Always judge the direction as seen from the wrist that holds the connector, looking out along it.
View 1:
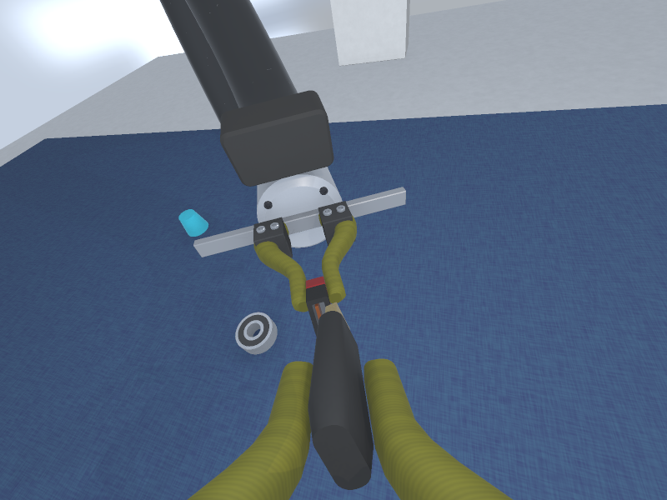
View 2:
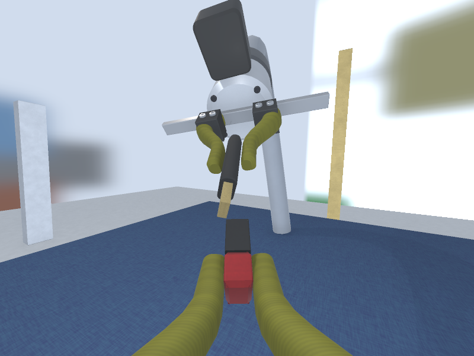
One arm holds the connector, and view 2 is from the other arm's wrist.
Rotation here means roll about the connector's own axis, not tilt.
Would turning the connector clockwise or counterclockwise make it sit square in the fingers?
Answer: clockwise
